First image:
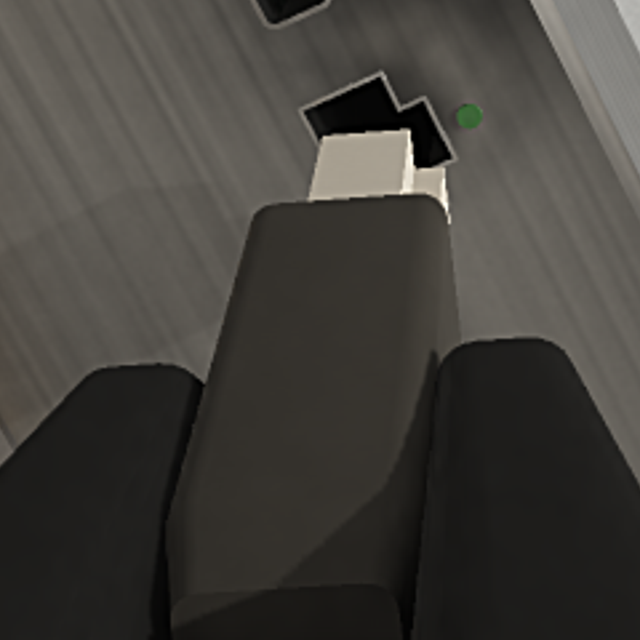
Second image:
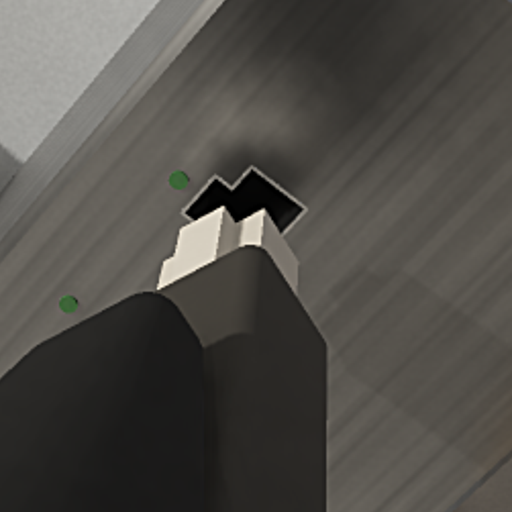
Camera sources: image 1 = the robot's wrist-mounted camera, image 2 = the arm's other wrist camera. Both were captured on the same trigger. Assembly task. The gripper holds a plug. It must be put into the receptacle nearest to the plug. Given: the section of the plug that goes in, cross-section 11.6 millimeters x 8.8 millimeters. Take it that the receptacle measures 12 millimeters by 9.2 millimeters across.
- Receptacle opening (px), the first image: (374, 157)
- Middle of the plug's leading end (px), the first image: (374, 200)
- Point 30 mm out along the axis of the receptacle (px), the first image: (334, 323)
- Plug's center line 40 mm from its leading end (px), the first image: (325, 518)
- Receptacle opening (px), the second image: (242, 227)
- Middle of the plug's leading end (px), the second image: (231, 260)
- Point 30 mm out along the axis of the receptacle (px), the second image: (202, 388)
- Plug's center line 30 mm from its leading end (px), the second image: (207, 425)
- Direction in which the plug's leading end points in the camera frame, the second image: [0.03, -0.31, 0.95]
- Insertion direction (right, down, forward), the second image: [0.09, -0.35, 0.93]
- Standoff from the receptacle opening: 8.5 mm
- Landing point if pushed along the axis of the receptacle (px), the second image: (241, 221)
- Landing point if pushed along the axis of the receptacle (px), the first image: (384, 159)
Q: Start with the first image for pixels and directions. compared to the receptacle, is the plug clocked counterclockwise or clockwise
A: clockwise
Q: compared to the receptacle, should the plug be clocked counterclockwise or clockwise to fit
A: counterclockwise
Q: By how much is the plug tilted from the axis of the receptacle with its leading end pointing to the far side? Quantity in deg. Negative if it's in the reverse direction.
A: -4
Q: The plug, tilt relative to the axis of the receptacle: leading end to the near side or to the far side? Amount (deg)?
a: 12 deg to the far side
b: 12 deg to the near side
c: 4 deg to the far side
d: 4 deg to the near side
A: d
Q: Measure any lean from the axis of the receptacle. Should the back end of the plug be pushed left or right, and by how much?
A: Left, 2°
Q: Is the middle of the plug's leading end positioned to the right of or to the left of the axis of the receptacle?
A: Right
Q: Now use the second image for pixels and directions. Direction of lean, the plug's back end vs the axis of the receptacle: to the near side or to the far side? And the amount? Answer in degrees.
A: Near side, 3 deg
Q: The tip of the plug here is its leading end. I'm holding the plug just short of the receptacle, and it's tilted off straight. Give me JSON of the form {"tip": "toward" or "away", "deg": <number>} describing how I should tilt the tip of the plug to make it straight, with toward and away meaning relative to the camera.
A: {"tip": "toward", "deg": 3}
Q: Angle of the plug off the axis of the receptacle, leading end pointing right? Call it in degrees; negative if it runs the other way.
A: -3
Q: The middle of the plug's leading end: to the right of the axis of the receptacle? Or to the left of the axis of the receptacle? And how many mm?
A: Left, 0.3 mm
